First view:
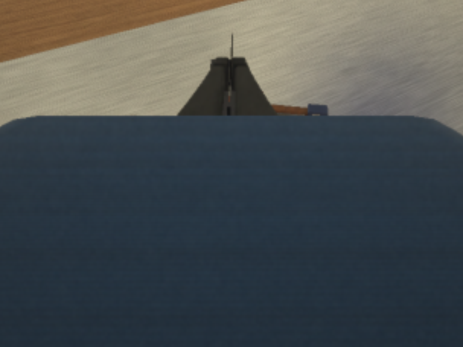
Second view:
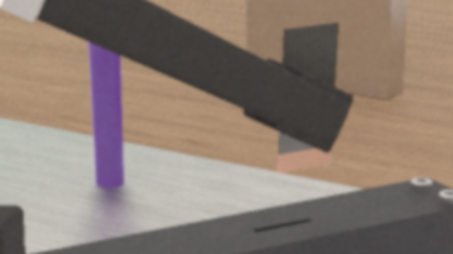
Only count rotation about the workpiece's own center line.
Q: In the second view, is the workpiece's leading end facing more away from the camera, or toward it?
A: away
